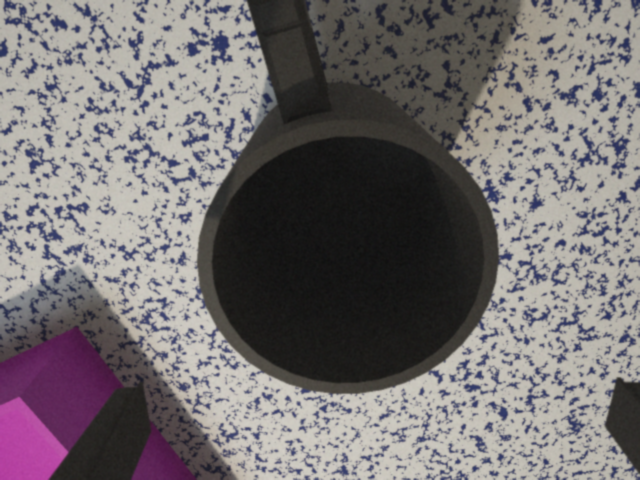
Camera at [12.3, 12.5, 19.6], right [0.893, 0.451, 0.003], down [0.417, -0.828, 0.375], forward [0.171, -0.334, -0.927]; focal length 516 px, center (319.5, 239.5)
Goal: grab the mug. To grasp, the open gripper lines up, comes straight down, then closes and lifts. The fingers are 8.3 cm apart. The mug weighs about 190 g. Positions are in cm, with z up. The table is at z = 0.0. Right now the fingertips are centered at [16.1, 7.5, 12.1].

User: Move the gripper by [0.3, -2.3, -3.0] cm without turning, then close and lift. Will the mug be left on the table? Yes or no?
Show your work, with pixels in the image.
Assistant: Open fingertips: [163, 395] and [497, 392]
Their height above the table: 9.1 cm
Way in: clear.
Between the pads: nothing. They close 0.6 cm short of it.
Answer: Yes

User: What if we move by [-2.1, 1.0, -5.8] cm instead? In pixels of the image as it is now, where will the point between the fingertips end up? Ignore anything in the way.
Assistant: [307, 204]

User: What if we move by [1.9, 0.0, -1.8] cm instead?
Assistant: [447, 380]

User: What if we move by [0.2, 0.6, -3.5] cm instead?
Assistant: [383, 291]

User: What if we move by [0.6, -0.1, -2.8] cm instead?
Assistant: [384, 336]

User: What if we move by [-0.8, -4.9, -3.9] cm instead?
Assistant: [252, 429]

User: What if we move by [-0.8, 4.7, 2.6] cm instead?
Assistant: [568, 210]
